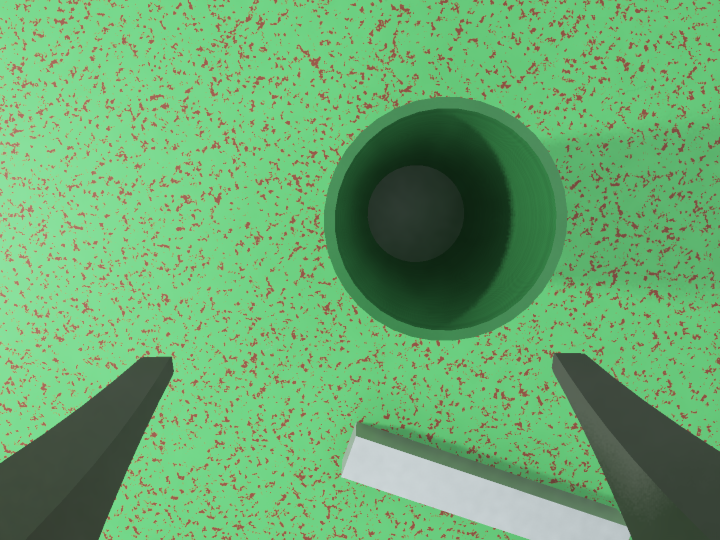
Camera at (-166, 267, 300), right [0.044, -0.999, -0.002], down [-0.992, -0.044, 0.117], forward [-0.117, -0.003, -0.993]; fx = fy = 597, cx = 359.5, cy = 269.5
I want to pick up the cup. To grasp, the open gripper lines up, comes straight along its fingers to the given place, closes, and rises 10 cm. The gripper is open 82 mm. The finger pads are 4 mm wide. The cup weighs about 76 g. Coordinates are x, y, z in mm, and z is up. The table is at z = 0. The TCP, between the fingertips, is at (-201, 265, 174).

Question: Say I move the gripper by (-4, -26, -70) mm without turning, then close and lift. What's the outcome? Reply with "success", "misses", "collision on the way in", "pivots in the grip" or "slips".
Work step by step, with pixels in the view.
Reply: Open fingertips: (316, 321) and (562, 319)
Their height above the table: 105 mm
Way in: clear.
The fingers overlap it by 4 mm from their tips.
They meet a corner or a slope.
That's too steep for friction to hold.
Answer: slips

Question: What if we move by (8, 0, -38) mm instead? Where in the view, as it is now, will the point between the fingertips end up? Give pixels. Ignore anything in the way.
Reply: (363, 299)

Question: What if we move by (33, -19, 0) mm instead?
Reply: (458, 210)

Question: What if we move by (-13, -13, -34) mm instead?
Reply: (406, 376)

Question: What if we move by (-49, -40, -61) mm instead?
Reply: (476, 463)
